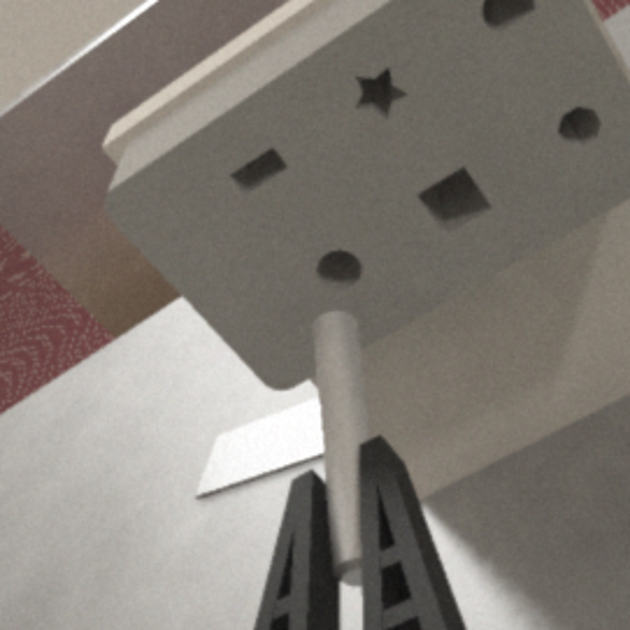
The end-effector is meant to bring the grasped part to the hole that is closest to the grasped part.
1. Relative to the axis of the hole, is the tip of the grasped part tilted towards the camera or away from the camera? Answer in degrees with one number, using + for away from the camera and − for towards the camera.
-14.7
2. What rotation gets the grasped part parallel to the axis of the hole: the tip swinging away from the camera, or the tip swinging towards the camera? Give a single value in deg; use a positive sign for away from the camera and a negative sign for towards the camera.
14.7
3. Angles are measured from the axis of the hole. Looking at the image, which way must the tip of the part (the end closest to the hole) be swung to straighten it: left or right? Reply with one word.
right
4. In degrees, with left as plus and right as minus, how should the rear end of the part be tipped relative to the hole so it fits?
+4.4°
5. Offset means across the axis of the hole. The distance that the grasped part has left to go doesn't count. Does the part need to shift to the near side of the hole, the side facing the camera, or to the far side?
near
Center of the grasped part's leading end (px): (334, 321)
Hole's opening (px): (339, 270)
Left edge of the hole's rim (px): (316, 270)
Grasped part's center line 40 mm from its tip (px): (355, 520)
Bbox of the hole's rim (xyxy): [316, 250, 361, 289]
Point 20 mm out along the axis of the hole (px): (339, 330)
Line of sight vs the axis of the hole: 31.1°
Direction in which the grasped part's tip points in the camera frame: [-0.10, -0.74, 0.67]
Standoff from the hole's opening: 12.6 mm
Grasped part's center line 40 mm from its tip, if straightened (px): (334, 476)
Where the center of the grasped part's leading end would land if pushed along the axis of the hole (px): (334, 283)
